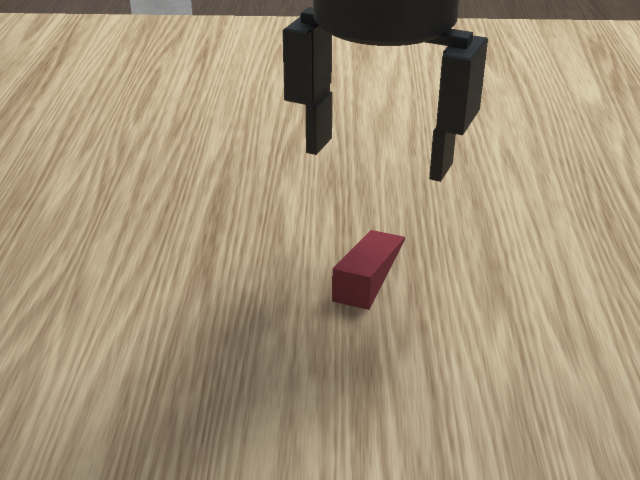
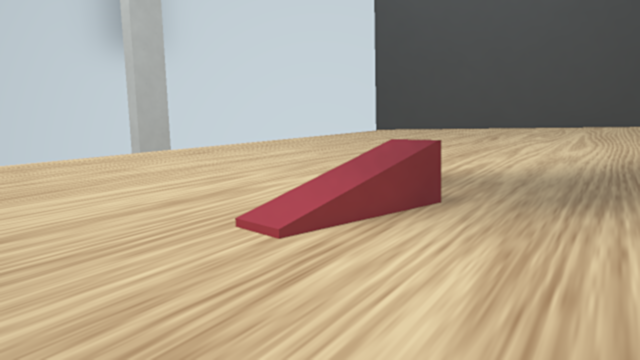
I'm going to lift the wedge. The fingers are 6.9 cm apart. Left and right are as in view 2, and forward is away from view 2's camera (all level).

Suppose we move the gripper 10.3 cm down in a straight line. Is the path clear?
No
